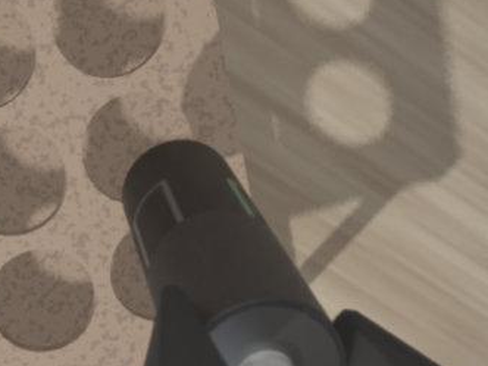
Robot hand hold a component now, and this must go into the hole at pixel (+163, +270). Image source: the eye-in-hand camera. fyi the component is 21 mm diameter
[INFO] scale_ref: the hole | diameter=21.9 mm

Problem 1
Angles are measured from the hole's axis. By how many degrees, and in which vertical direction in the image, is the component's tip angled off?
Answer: 7.7° up

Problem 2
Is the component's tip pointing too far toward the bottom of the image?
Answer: No

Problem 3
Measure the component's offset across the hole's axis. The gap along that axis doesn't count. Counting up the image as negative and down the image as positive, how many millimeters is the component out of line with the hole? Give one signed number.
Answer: -18.0 mm

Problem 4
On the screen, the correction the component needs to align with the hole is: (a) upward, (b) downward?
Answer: (b) downward

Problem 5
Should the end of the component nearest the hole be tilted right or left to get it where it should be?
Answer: left

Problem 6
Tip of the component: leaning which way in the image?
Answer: Right
